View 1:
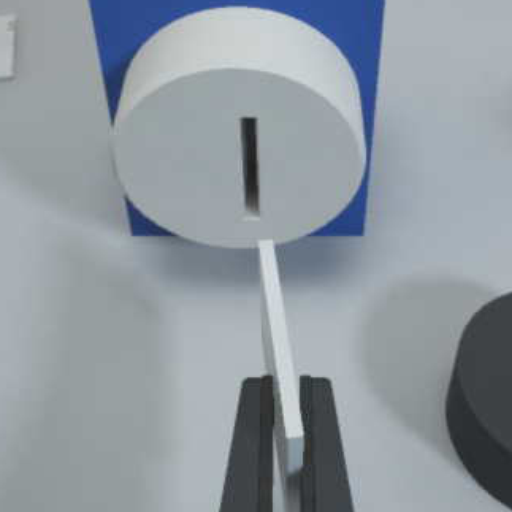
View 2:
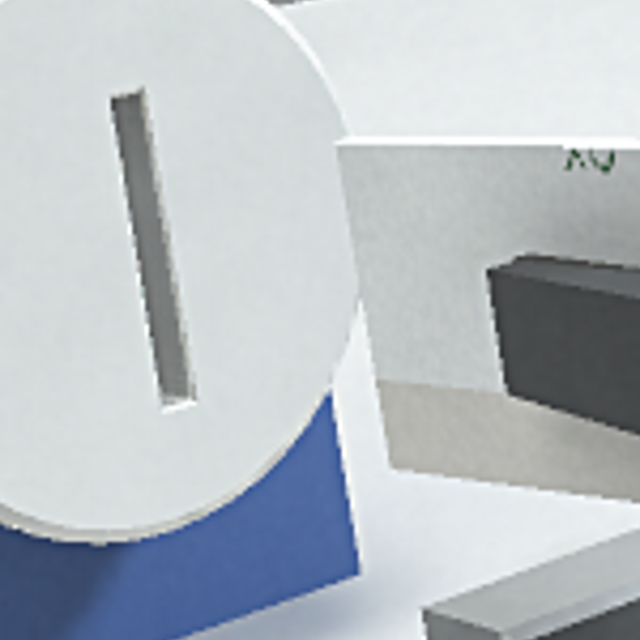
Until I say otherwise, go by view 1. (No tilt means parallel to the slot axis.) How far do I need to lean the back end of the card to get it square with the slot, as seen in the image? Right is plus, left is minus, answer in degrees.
-8°

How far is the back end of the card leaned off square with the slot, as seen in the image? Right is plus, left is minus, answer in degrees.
8°

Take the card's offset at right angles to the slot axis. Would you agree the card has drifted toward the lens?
No

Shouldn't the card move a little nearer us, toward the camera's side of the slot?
Yes

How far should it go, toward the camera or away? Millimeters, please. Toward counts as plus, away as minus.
+3 mm

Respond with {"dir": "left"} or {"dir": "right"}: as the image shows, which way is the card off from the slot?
{"dir": "right"}

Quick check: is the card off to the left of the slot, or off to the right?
It's off to the right.

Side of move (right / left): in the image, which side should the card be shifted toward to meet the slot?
Left
